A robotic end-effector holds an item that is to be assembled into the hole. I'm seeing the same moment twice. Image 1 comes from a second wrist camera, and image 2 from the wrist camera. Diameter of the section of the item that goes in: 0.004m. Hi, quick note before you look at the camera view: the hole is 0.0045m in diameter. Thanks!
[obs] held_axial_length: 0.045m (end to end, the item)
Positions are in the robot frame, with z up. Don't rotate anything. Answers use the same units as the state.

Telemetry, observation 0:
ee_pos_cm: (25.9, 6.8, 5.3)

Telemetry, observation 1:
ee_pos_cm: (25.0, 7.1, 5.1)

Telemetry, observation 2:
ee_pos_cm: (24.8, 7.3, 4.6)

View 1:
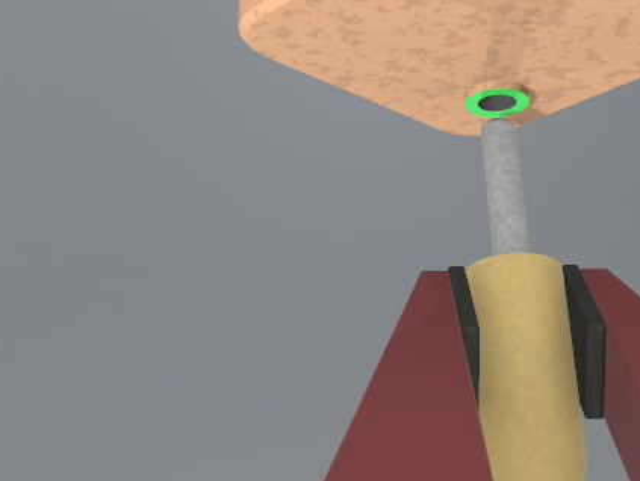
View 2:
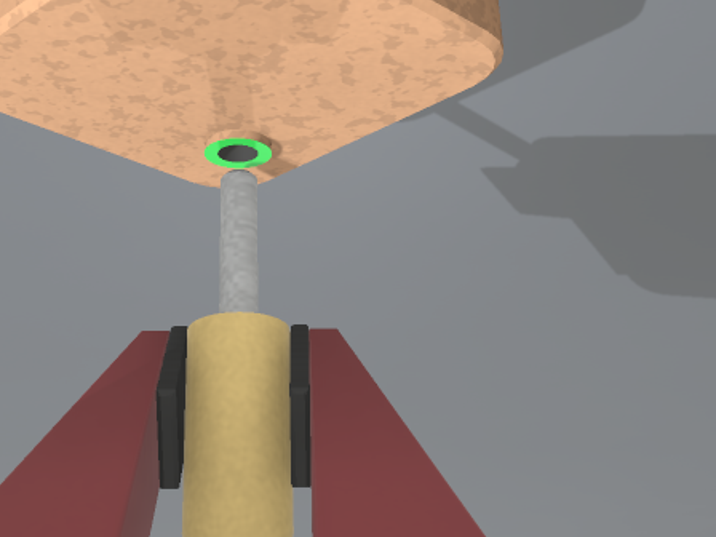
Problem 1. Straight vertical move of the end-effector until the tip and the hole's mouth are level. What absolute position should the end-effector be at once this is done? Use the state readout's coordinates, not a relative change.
(24.8, 7.3, 4.4)
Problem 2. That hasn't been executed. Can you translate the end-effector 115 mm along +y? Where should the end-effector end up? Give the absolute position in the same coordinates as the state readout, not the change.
(24.8, 18.8, 4.6)
